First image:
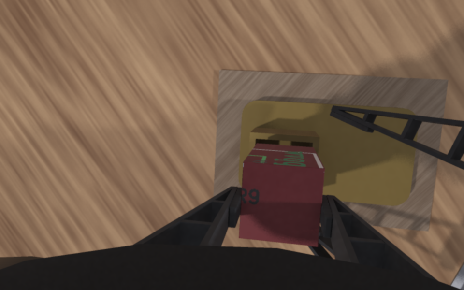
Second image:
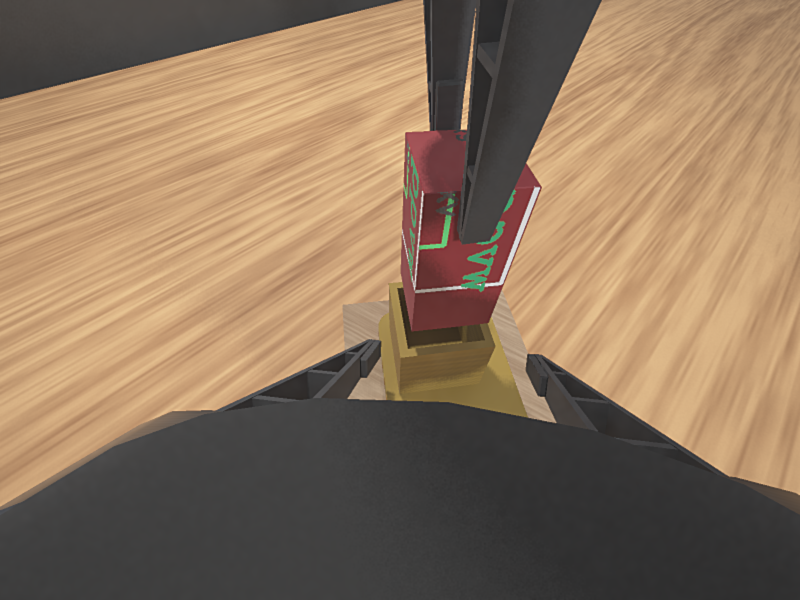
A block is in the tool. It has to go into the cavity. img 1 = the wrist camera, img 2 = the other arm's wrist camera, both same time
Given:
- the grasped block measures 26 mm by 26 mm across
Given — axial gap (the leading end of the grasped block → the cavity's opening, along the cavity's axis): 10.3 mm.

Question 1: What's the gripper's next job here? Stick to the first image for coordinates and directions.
It's lined up and straight, so push it straight in.
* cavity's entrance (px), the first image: [281, 168]
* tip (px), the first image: [282, 172]
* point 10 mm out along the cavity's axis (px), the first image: [281, 172]
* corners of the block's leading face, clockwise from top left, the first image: [256, 143], [313, 147], [308, 202], [253, 197]
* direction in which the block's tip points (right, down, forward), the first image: [0.15, -0.12, 0.98]
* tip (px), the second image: [442, 296]
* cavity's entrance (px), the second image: [438, 312]
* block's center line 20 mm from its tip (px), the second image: [449, 256]
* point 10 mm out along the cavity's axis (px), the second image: [441, 296]
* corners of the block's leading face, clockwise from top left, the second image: [400, 272], [468, 266], [488, 323], [411, 331]
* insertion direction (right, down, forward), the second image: [-0.03, 0.61, 0.79]
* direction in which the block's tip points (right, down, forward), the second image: [-0.03, 0.61, 0.79]
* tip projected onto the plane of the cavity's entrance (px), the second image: [439, 314]
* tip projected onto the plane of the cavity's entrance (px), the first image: [283, 168]
